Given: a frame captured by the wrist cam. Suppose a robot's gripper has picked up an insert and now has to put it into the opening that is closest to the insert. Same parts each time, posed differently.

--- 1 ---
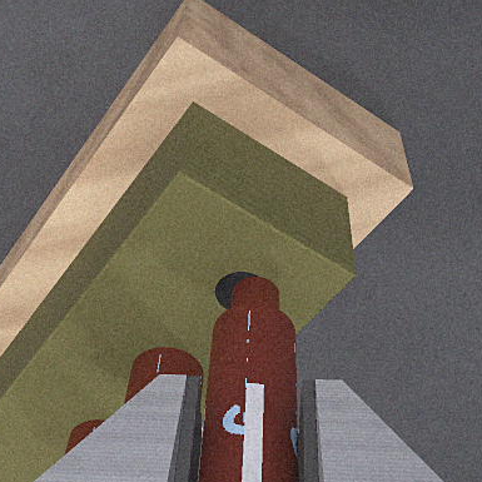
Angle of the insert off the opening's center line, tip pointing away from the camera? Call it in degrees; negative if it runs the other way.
0
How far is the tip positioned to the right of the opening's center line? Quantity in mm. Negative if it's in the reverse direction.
2.0
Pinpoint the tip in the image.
(255, 294)
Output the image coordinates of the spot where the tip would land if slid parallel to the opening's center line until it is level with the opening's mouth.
(255, 293)
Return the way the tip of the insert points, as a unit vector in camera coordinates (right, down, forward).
[0.03, -0.54, 0.84]

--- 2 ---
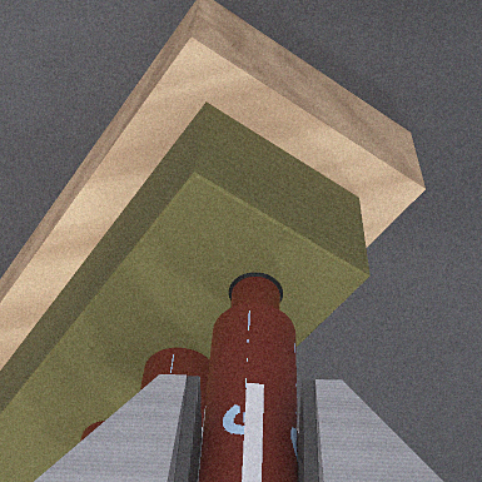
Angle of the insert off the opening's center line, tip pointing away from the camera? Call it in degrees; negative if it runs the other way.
0
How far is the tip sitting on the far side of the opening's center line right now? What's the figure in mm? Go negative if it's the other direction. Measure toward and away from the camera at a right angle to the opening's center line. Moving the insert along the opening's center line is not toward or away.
0.0
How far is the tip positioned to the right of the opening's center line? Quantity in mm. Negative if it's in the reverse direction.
0.0
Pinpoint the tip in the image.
(255, 294)
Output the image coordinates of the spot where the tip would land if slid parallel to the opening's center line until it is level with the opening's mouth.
(255, 293)
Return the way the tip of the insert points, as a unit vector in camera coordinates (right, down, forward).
[0.03, -0.54, 0.84]

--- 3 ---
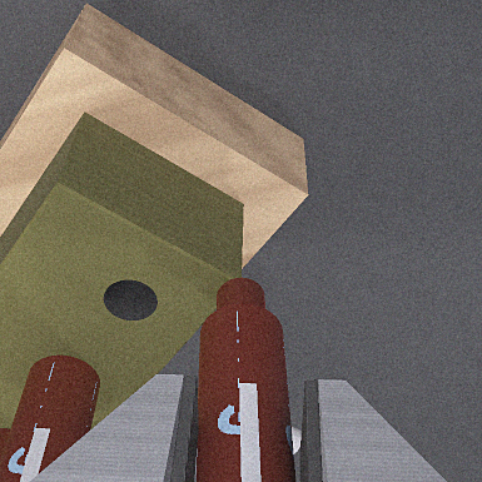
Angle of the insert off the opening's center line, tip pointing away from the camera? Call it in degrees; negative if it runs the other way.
1
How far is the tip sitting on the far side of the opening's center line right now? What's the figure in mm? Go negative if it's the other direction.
-3.9
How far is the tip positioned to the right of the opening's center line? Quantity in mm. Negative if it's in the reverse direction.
15.9
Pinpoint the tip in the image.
(240, 295)
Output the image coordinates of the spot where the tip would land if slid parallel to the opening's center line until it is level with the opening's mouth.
(240, 292)
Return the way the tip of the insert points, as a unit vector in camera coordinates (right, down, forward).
[-0.03, -0.53, 0.85]
